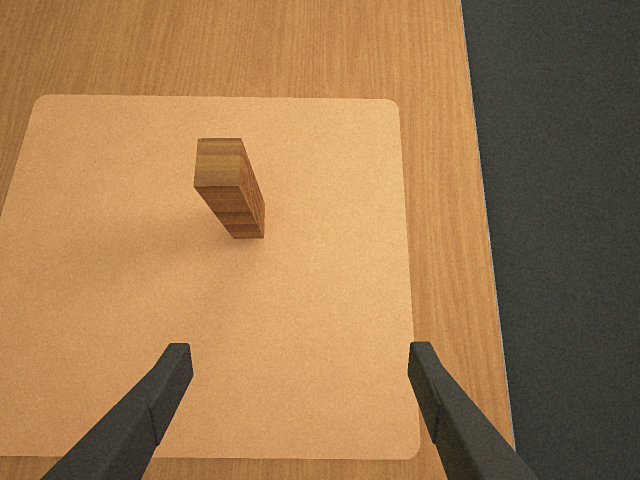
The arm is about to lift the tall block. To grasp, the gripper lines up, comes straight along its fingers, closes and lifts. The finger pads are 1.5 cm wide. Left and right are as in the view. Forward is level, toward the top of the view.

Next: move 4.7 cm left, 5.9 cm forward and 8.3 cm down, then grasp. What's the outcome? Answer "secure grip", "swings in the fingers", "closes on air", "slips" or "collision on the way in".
closes on air

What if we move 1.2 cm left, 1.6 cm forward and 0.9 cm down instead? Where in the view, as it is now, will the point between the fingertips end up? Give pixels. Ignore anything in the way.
(277, 324)

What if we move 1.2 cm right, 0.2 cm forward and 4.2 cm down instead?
(326, 352)

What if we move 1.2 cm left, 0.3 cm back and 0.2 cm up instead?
(271, 365)

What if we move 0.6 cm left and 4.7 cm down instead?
(294, 356)

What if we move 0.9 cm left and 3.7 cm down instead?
(286, 356)

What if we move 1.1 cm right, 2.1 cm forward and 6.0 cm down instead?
(322, 320)

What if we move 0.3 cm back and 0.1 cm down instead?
(300, 366)
